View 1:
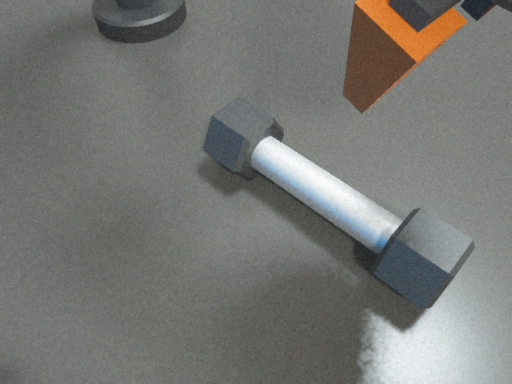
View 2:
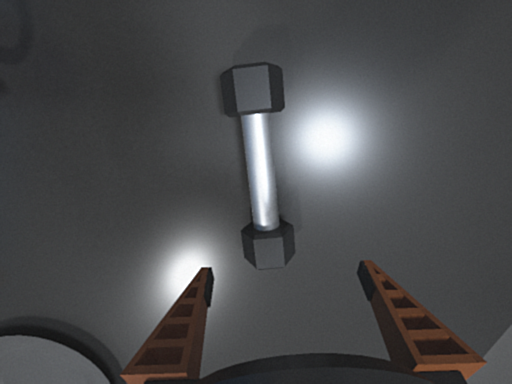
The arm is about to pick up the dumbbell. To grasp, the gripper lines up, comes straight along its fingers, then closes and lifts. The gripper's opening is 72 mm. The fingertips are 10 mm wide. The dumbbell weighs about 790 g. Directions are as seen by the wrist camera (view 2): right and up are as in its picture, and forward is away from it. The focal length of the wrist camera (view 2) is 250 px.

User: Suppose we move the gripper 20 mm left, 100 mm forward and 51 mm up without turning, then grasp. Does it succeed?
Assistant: Yes.

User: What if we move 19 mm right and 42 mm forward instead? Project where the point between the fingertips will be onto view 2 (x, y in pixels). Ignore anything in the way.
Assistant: (305, 249)

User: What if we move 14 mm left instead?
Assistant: (257, 269)

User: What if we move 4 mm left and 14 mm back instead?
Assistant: (278, 279)
